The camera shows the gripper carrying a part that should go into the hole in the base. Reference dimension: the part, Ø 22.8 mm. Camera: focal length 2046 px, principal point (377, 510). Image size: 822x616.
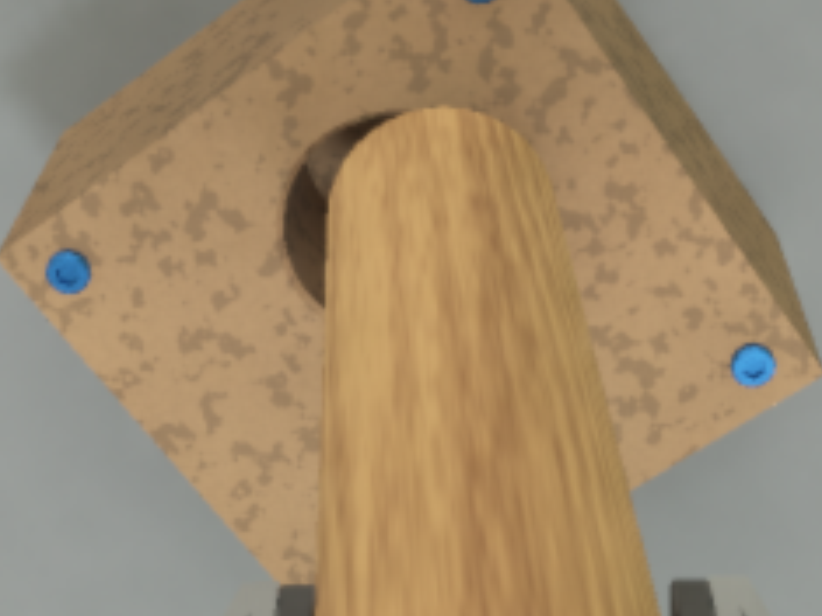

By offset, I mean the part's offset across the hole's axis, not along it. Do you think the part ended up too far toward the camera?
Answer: Yes

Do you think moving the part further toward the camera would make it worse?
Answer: Yes

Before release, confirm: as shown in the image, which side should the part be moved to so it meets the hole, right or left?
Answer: Left

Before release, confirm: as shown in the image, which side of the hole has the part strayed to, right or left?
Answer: Right

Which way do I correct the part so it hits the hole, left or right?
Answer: left

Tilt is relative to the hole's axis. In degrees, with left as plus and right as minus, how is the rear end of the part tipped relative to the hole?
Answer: -3°

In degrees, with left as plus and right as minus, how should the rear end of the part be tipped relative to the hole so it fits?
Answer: +3°
